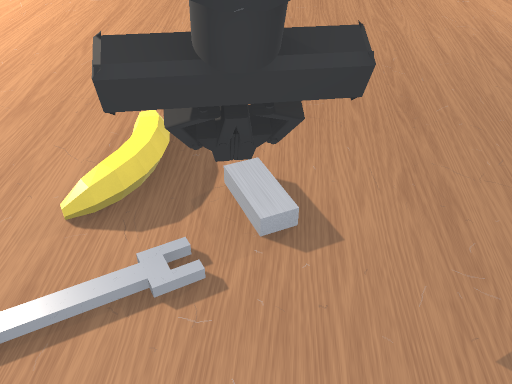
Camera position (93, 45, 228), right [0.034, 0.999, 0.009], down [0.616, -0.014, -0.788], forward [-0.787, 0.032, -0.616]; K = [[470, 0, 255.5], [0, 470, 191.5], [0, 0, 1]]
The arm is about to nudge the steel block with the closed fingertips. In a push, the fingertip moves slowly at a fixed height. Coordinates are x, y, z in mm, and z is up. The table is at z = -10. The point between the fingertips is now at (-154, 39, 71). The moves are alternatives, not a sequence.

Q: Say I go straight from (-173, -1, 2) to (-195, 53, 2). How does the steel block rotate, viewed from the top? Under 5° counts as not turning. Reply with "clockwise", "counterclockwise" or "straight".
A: straight

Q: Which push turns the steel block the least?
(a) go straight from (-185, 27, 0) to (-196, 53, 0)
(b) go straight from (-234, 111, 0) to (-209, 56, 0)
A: (a)

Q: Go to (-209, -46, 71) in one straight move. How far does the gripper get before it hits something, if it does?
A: All the way

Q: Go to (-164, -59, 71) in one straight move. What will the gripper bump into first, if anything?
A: Nothing

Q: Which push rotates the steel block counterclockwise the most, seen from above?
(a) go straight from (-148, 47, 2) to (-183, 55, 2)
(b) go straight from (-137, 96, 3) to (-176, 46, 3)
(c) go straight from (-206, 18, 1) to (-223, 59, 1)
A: (a)
